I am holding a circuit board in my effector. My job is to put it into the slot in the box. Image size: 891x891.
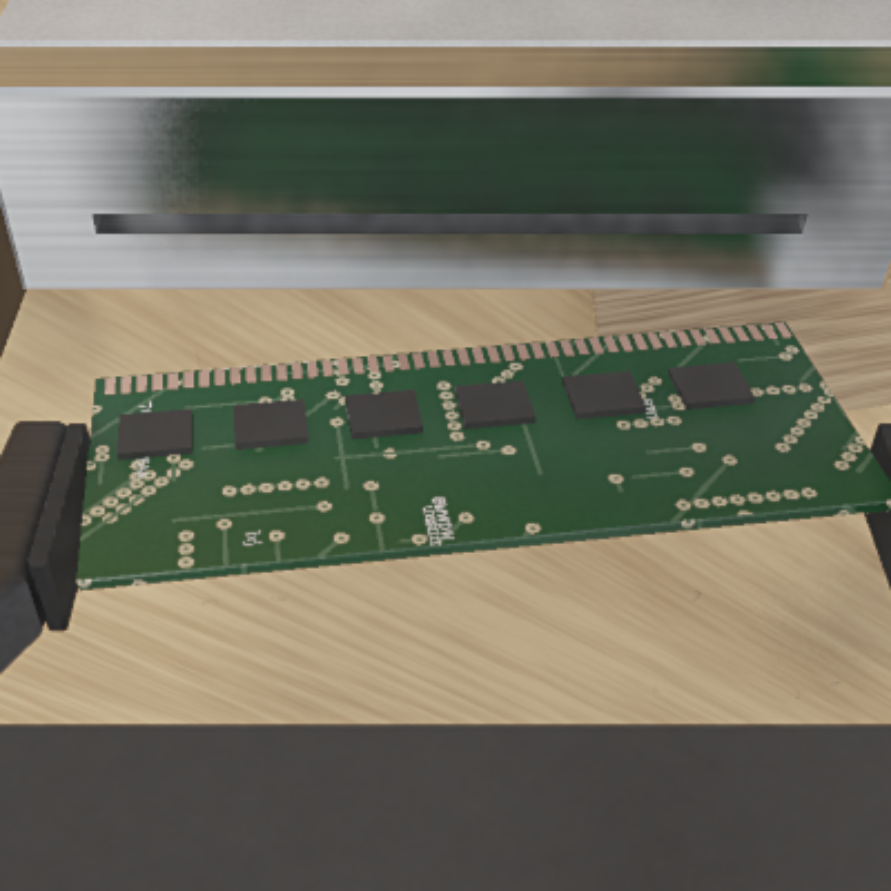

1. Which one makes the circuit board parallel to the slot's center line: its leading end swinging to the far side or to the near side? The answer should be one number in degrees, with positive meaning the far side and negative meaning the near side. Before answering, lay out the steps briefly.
If it were straight, the circuit board would be seen about 38° from end-on
It's seen about 35° from end-on
Its tail end leans 38 - 35 = 3° to the near side, so its leading end points to the far side
=> -3
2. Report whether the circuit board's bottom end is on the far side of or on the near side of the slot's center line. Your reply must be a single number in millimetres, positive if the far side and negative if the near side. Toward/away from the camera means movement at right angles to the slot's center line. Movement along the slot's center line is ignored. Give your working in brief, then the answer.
Leading end at (449, 353), slot at (449, 223)
Gap along the axis ≈ 11.1 mm
Pushed straight in, it lands at (448, 304)
Its miss has a component of 80.3 px to the far side
Scale that way ≈ 6.17 px/mm
Offset = 80.3 / 6.17 = 13.0 mm
=> 13.0
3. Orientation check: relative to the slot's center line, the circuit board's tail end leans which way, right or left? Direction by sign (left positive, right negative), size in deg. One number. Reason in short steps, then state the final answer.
Leading end at (449, 353)
30 mm back along its center line: (489, 497)
If it were straight, that would be at (453, 512)
The difference has a component of 36.3 px right
At about 8.58 px/mm, that's 36.3 / 8.58 = 4.2 mm
Its tail end leans asin(4.2 / 30) = 8° that way, so its leading end points left
=> -8
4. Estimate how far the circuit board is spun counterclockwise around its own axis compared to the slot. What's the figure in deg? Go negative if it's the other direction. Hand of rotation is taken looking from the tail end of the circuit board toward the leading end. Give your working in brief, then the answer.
Across its leading end, its midline runs from (114, 381) to (767, 326)
Matched to the slot, that would run from (114, 381) to (767, 326)
So it's rolled about 0°
=> 0
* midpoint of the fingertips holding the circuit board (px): (480, 456)
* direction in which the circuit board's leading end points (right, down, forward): [-0.14, -0.65, 0.75]
